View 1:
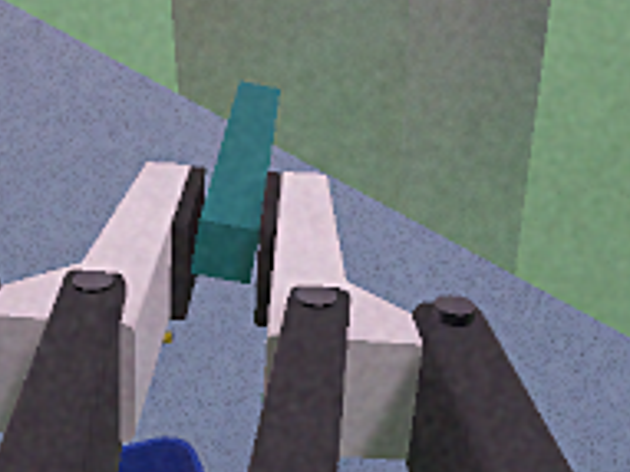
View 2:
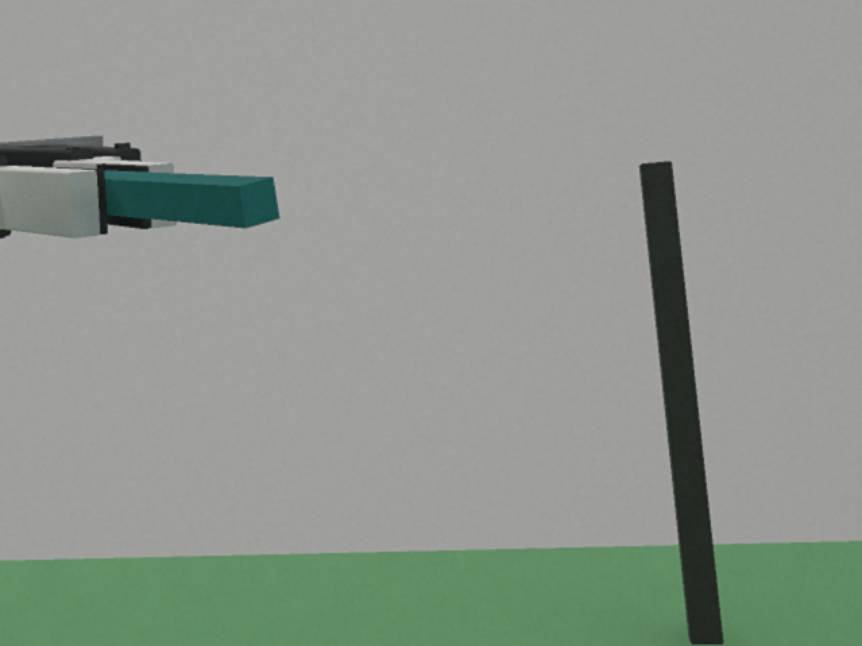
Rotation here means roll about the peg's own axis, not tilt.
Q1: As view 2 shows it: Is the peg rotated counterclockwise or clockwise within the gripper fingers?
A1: counterclockwise
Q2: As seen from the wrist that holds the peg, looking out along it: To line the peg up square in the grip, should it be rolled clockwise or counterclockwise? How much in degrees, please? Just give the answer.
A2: counterclockwise, 7.3 deg
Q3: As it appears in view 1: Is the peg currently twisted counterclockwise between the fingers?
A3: no
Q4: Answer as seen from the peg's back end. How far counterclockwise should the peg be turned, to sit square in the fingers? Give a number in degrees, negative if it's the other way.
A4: 7.3
